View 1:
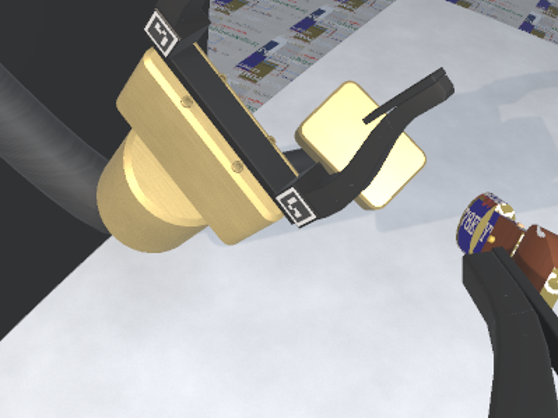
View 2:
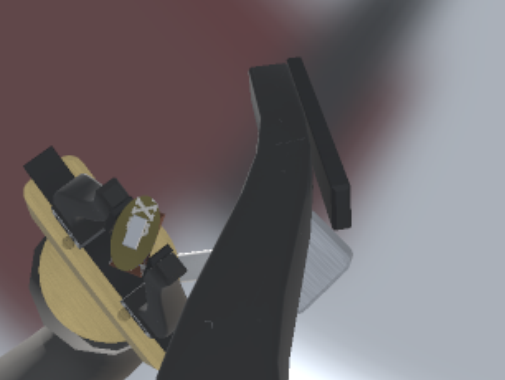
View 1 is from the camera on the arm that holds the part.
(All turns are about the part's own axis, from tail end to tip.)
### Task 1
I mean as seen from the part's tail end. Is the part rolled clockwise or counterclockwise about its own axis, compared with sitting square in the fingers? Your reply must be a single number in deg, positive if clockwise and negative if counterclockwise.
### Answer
31
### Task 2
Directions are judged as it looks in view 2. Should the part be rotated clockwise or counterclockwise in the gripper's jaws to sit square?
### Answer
clockwise
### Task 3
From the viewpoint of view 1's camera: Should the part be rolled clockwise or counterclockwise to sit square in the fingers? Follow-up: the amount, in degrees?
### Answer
31 degrees counterclockwise
